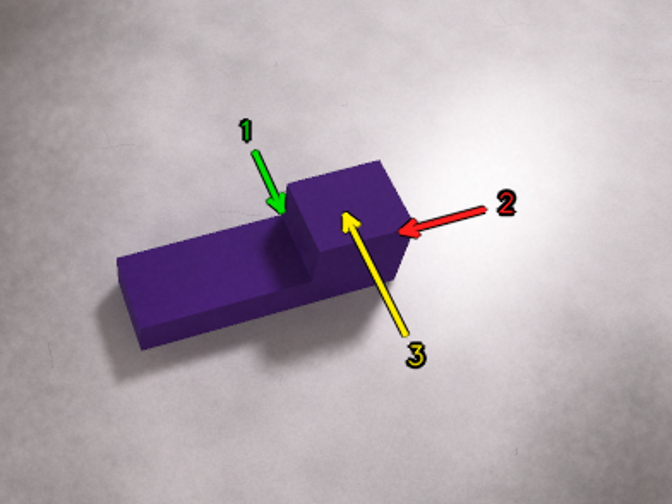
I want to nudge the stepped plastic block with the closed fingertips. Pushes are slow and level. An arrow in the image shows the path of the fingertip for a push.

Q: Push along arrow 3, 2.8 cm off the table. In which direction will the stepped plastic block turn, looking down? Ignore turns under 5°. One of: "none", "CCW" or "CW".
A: CCW
